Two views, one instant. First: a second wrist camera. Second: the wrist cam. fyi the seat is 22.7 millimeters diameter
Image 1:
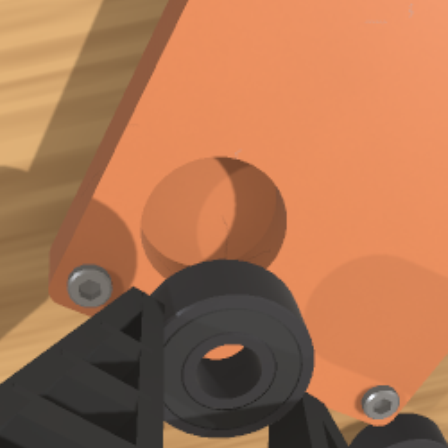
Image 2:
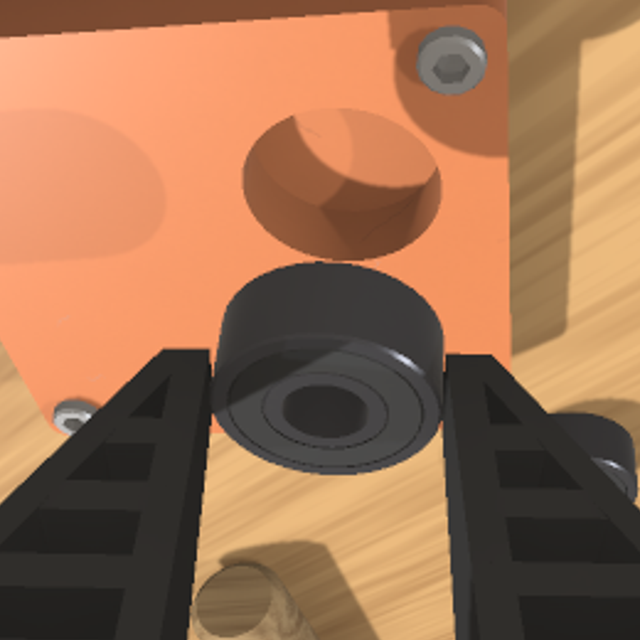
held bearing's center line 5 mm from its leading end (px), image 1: (224, 355)
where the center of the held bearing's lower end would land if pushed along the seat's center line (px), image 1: (195, 243)
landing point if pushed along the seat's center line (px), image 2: (350, 165)
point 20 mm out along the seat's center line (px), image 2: (327, 323)
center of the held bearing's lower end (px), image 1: (219, 333)
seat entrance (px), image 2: (341, 190)
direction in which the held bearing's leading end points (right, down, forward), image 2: [0.07, -0.81, 0.58]
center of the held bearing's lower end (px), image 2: (332, 340)
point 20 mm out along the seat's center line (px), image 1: (234, 295)
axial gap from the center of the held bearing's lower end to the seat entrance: 25.3 mm
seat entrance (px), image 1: (214, 228)
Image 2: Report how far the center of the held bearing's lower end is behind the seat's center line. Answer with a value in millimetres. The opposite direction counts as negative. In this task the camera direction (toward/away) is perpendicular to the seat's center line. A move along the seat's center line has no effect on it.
-3.7
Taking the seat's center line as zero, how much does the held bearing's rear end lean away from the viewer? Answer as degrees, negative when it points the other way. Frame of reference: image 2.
0
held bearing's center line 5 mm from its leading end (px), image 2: (328, 380)
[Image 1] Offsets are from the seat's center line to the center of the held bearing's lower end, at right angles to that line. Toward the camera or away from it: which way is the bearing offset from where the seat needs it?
Away
